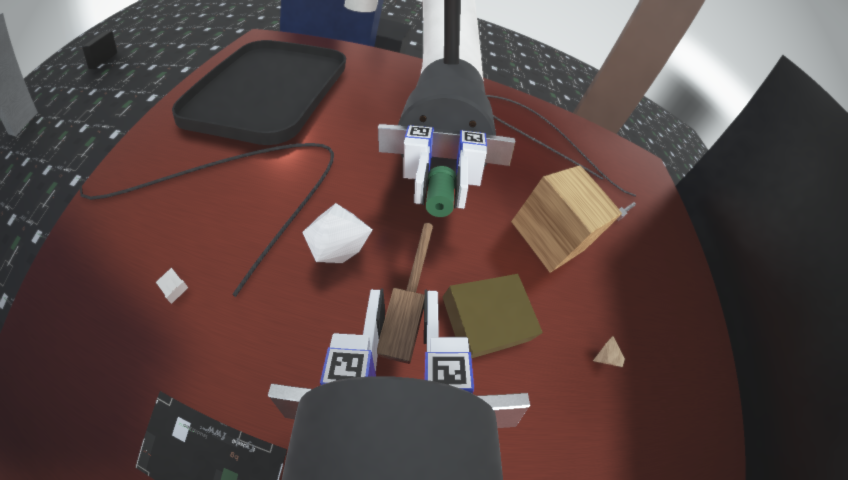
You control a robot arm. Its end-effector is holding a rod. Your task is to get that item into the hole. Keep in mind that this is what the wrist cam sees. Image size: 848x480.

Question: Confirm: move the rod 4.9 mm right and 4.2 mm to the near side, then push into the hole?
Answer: Not yet. Swing the rod's back end 7° right and 18° to the near side, pivoting on its leading end. Then make that move, and guide it straight in.
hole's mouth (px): [439, 206]
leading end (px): [428, 224]
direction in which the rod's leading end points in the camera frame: [0.23, -0.88, 0.43]
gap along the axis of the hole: 10.7 mm
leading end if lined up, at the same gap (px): [438, 219]
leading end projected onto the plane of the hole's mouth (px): [430, 211]
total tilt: 19°
